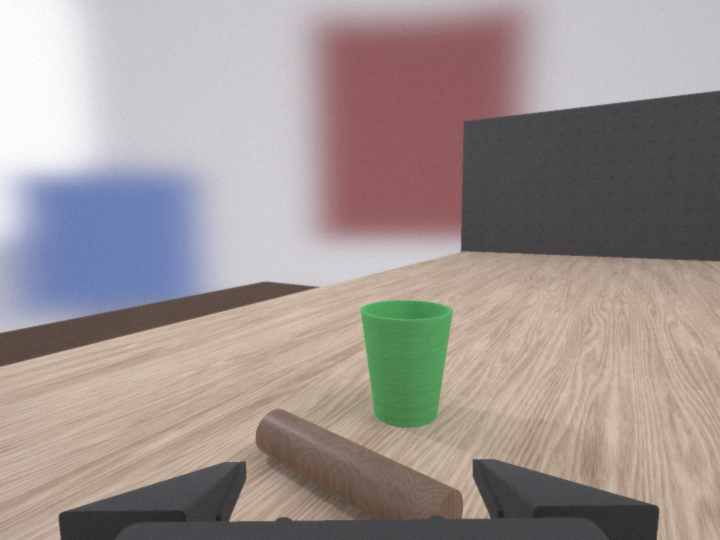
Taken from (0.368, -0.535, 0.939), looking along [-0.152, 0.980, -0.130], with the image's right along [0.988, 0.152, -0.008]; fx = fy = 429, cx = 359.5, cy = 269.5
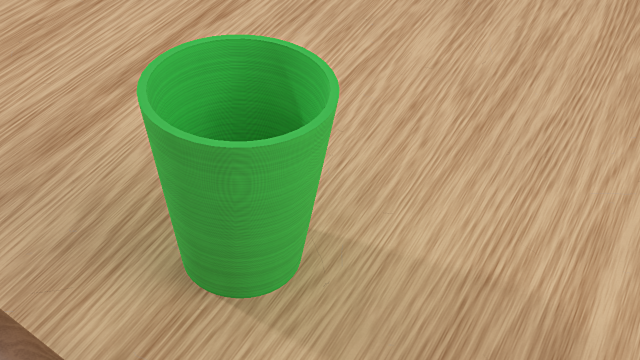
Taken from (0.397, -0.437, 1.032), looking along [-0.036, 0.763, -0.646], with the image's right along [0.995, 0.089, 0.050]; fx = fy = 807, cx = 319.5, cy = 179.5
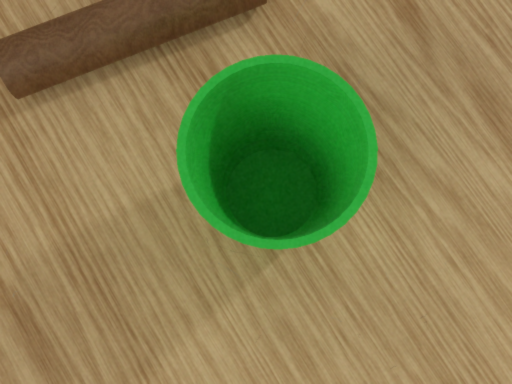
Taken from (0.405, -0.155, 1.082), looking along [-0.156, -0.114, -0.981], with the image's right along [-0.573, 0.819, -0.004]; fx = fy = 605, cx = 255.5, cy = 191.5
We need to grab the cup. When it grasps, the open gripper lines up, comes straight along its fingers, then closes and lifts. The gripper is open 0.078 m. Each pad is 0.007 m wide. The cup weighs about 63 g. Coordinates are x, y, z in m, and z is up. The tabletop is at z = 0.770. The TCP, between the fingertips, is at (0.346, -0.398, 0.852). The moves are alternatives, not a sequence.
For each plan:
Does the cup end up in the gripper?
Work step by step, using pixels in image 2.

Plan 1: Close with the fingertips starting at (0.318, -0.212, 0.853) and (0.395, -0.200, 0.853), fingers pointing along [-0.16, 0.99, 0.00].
Open fingertips: (132, 138) and (347, 138)
Their height above the table: 0.083 m
Way in: clear.
The fingers overlap it by 0.015 m from their tips.
They meet a corner or a slope.
That's too steep for friction to hold.
Answer: No

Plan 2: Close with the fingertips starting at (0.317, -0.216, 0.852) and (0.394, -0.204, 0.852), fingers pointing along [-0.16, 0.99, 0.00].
Open fingertips: (127, 145) and (344, 145)
Their height above the table: 0.082 m
Way in: clear.
The fingers overlap it by 0.011 m from their tips.
They meet a corner or a slope.
That's too steep for friction to hold.
Answer: No
